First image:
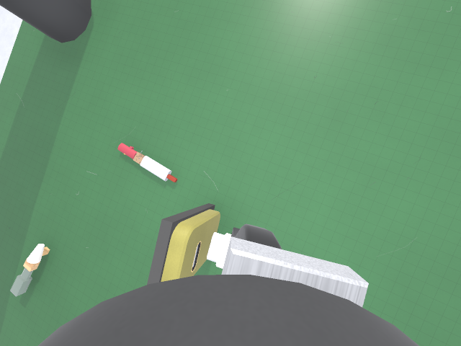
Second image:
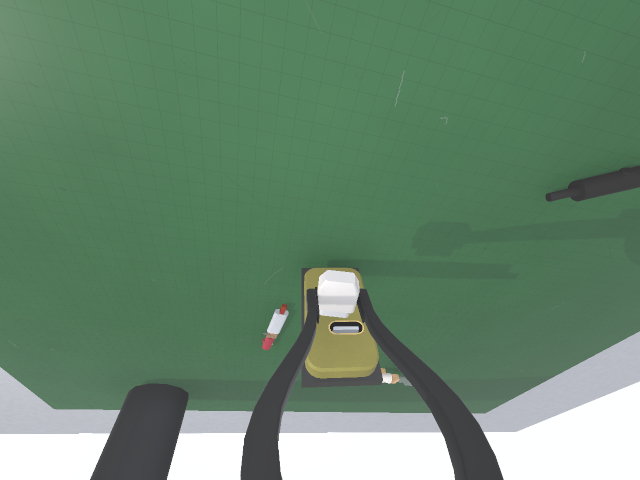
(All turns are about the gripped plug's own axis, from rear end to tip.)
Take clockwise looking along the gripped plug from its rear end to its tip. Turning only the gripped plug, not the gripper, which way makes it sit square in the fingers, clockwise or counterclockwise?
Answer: Counterclockwise

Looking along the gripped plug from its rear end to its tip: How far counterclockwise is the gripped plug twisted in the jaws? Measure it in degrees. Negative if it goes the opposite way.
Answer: -8
